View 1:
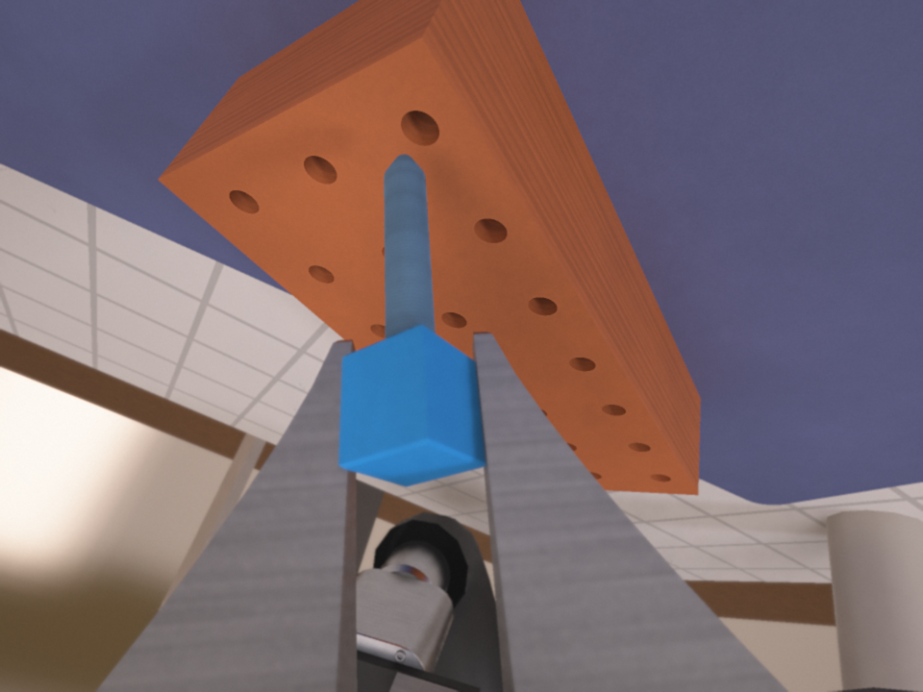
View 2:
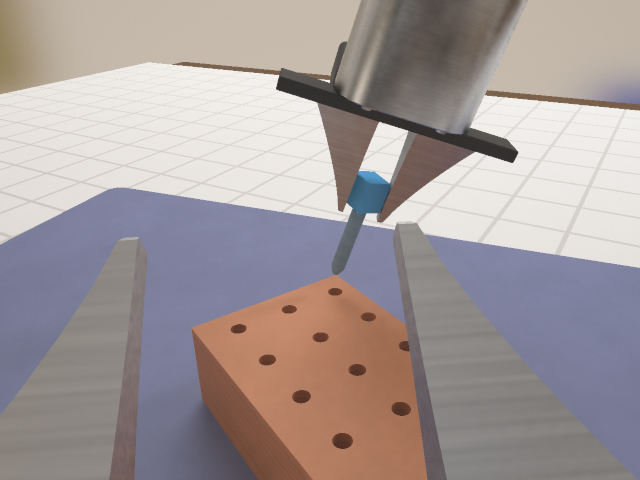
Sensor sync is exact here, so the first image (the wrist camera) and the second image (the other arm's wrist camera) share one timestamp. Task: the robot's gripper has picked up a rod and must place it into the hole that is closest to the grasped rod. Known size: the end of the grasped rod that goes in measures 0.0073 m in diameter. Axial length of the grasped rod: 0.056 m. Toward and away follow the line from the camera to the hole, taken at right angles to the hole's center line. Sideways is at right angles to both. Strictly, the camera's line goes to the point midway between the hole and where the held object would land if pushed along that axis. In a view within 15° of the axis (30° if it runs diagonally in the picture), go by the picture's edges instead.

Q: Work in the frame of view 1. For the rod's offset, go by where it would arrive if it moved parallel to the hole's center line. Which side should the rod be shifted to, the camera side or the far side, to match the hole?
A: The far side, 1 mm.

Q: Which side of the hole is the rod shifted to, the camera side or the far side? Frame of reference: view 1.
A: The camera side, 1 mm.

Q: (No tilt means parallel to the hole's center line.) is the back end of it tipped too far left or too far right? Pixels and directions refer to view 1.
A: right

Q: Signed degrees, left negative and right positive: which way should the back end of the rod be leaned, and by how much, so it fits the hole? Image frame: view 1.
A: -18°

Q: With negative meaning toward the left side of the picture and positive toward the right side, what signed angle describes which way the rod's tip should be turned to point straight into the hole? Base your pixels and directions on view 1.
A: +18°
